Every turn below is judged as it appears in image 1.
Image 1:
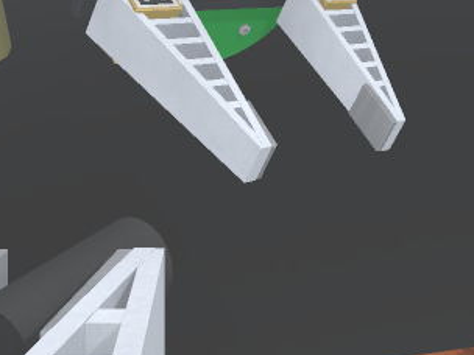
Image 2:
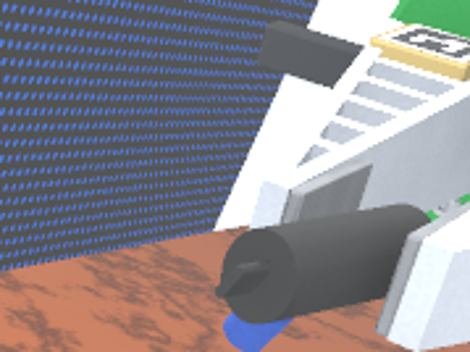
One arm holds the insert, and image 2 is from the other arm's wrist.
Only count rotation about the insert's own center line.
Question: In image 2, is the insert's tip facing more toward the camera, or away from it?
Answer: toward
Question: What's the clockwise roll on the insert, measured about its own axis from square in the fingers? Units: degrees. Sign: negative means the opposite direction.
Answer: -28
